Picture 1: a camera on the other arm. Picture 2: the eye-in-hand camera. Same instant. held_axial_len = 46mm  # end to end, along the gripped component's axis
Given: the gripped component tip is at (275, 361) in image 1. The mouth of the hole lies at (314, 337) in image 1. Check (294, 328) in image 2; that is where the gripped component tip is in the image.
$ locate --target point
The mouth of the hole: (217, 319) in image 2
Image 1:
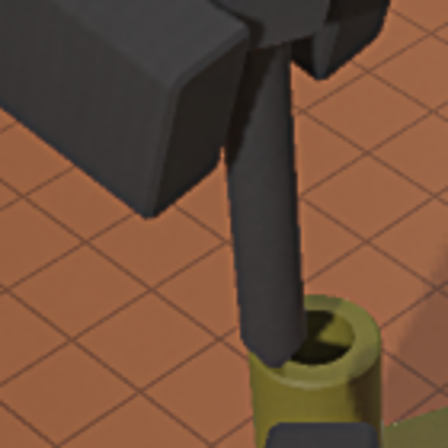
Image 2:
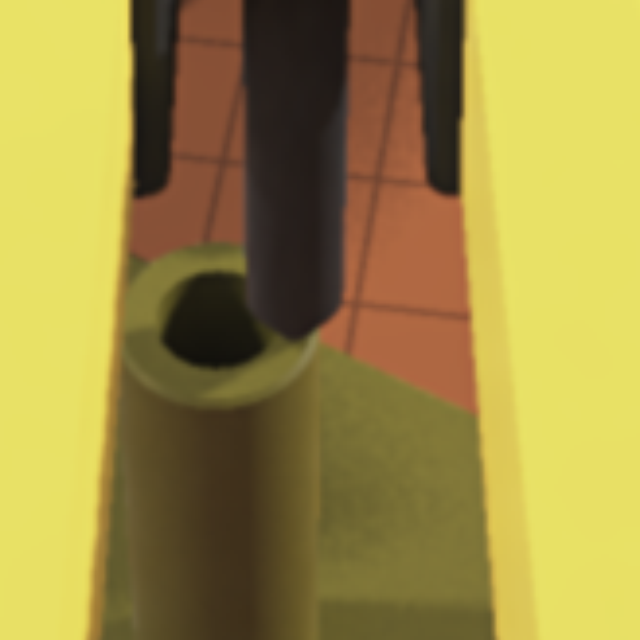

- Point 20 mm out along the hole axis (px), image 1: (305, 167)
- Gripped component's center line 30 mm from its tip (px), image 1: (255, 96)
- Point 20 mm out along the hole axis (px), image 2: (210, 99)
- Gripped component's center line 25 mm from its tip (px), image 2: (296, 48)
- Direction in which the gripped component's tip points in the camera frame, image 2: [-0.01, 0.73, 0.69]
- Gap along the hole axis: 0.2 mm
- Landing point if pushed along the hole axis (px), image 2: (294, 330)
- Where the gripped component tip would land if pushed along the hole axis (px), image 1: (275, 362)
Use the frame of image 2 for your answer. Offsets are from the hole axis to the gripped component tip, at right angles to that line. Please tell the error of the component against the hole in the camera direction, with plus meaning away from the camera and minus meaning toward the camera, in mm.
-0.9 mm
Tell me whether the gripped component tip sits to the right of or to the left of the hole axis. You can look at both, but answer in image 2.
Right
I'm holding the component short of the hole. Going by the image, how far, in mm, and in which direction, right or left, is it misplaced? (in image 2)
4.6 mm, right
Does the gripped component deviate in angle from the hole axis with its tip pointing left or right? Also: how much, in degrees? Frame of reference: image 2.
0°
